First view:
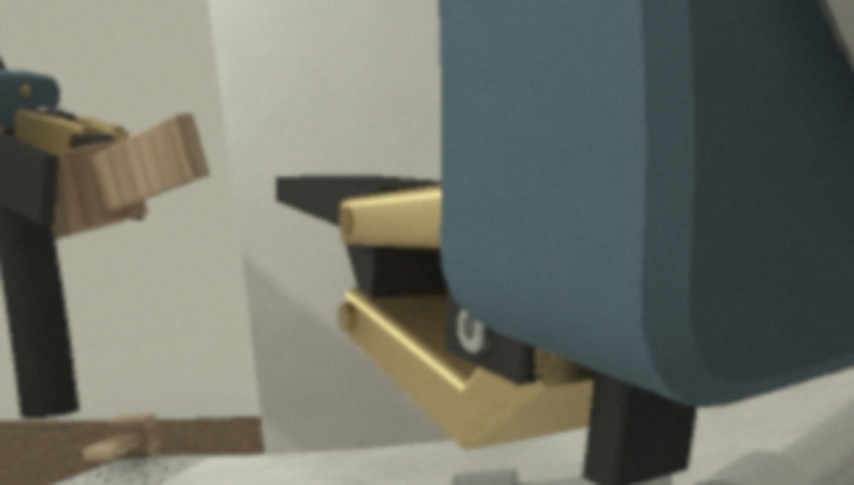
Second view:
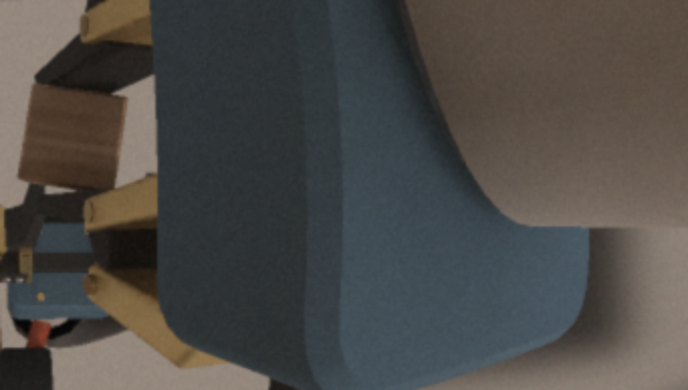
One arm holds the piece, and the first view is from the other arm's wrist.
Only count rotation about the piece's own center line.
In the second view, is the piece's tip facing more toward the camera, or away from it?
away
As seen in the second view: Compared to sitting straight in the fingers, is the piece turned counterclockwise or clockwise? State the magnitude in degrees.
10° clockwise
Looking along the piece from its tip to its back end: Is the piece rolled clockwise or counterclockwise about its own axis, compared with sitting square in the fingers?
counterclockwise
